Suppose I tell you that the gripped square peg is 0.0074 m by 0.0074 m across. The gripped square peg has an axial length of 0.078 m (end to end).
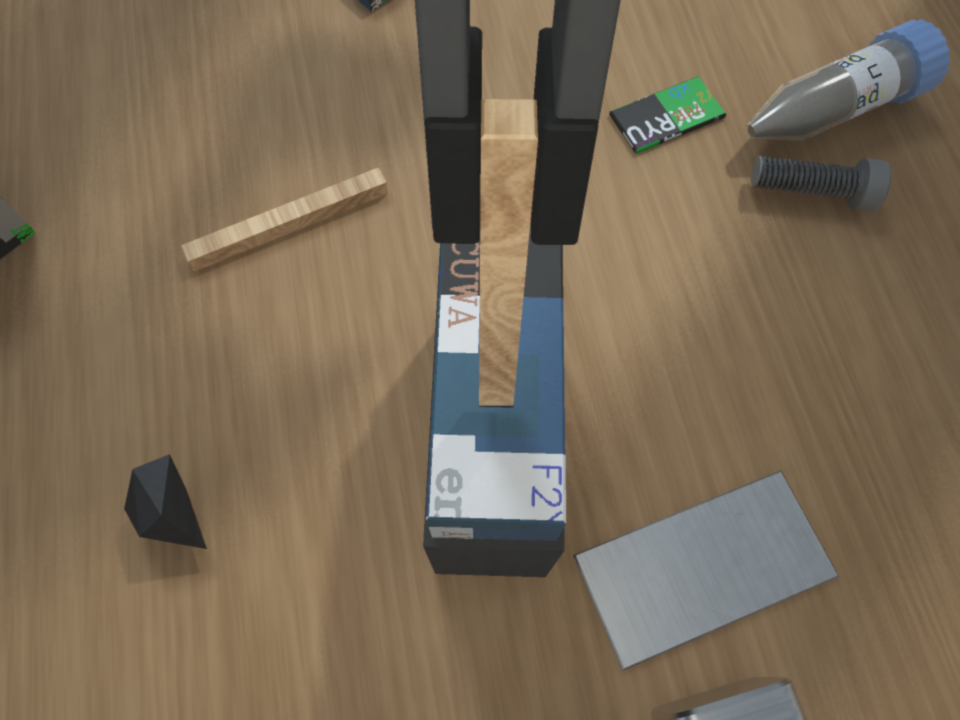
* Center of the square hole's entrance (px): [496, 390]
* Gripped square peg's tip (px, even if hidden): [496, 391]
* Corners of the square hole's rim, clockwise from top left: [480, 374], [513, 375], [513, 407], [479, 406]
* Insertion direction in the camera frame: [0.00, 0.37, 0.93]
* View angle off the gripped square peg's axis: 28 degrees
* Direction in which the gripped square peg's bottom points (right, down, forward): [0.00, 0.50, 0.87]
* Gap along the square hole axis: 8 mm
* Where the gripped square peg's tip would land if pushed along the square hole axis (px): [495, 403]
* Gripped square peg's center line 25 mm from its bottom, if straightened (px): [499, 346]
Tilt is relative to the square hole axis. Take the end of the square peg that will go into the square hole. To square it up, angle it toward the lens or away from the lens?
Away from the lens
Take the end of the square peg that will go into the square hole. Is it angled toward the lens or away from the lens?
Toward the lens
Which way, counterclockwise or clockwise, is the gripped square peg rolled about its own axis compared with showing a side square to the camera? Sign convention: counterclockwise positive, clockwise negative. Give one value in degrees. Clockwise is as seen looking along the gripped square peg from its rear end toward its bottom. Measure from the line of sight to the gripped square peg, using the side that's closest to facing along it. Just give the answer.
2
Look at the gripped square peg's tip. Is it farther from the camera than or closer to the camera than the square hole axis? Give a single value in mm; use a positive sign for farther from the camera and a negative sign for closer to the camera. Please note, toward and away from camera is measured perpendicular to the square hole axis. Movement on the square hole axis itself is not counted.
-3
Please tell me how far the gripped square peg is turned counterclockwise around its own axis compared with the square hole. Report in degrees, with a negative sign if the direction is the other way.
1
